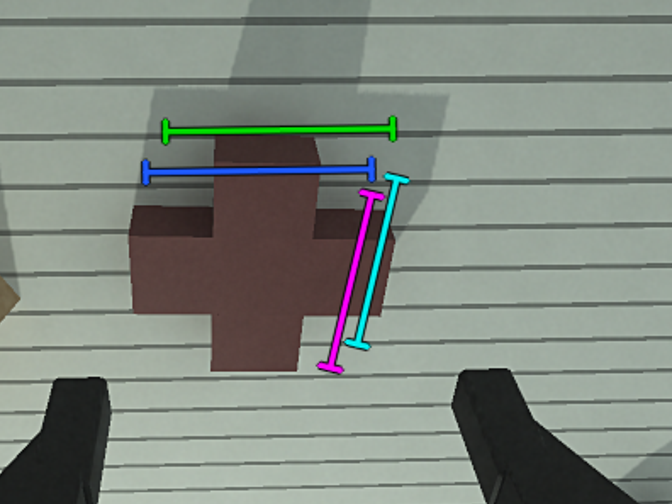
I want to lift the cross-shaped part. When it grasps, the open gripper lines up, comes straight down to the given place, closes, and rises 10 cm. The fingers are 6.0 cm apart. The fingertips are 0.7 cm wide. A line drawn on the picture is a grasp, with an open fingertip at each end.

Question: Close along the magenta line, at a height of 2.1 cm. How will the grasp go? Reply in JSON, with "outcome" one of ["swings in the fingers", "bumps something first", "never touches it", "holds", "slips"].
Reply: {"outcome": "never touches it"}
